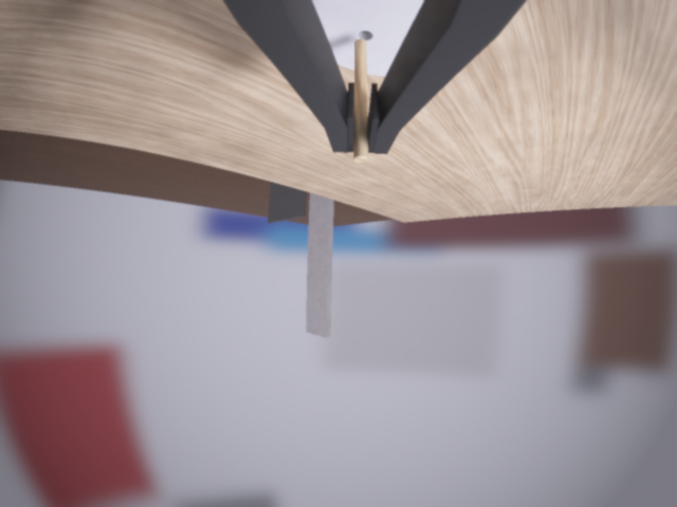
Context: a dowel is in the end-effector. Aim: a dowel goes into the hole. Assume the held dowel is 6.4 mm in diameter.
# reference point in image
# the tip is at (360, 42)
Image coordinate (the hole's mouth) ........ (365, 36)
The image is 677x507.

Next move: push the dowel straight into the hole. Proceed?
Not yet. Move the dowel 0.27 cm to the right and 0.12 cm further from the camera. Then slide it straight in.
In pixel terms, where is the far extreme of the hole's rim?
(365, 41)
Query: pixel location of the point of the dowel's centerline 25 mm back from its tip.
(360, 73)
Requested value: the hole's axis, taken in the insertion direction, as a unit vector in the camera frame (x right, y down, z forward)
[0.02, -1.00, 0.06]
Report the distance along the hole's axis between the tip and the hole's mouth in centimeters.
0.74 cm
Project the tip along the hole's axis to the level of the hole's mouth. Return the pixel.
(360, 34)
